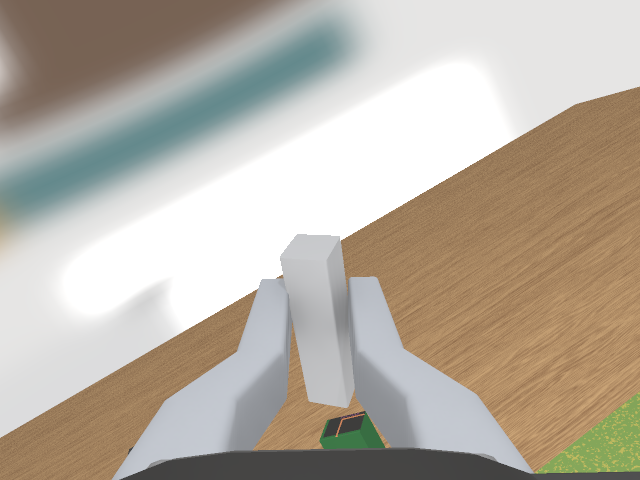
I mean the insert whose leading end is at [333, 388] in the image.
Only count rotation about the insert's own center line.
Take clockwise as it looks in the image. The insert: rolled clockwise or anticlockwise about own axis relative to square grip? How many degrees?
clockwise, 20°
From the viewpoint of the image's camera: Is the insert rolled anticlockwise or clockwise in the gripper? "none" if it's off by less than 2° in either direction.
clockwise
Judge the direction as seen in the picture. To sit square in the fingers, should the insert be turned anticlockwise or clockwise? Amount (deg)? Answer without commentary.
anticlockwise, 20°
